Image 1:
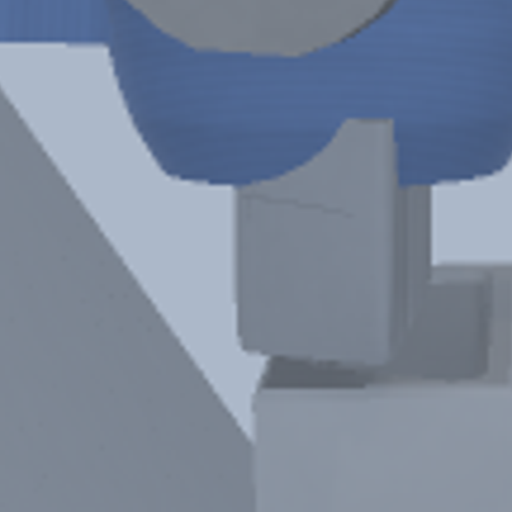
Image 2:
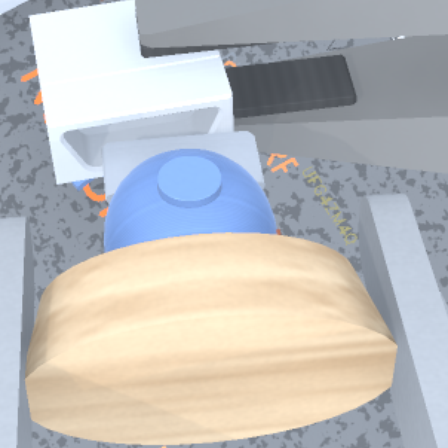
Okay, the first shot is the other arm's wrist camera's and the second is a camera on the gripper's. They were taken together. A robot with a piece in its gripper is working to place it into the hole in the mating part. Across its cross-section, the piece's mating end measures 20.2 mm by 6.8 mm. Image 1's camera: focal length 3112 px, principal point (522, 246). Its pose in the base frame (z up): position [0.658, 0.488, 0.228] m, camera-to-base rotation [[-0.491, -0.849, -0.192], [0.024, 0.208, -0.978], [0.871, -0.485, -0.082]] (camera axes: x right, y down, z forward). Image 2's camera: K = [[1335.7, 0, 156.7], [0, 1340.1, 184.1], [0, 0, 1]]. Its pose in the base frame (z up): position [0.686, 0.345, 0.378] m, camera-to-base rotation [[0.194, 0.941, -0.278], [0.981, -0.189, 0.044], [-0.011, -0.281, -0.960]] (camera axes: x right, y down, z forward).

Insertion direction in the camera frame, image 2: [-0.16, -0.69, 0.70]
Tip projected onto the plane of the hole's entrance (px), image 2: (176, 150)
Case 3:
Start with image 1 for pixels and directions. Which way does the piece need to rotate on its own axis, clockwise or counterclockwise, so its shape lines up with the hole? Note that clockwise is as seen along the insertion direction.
Counterclockwise
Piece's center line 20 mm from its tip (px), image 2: (194, 265)
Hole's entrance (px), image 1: (399, 320)
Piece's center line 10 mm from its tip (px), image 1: (333, 96)
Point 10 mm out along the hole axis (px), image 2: (156, 194)
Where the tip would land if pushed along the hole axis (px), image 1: (336, 344)
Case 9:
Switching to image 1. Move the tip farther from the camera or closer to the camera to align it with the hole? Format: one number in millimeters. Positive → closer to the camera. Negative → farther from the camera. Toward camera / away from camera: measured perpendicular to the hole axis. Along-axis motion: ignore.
-4.1
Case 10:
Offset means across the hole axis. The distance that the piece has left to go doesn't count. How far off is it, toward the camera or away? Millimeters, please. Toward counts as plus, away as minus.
+4.1 mm
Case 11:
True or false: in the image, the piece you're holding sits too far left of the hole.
True
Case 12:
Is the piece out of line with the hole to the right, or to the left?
left
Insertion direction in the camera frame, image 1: [0.01, 0.98, 0.21]
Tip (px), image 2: (177, 154)
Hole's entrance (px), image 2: (143, 141)
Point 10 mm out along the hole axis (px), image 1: (394, 100)
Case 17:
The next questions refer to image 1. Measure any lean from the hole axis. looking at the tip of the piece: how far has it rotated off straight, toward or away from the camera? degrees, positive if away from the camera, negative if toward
-4.2°
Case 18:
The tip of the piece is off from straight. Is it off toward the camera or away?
toward
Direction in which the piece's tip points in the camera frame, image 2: [-0.09, -0.69, 0.72]
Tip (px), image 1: (335, 325)
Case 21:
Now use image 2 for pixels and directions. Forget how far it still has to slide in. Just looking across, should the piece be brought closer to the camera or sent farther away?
closer
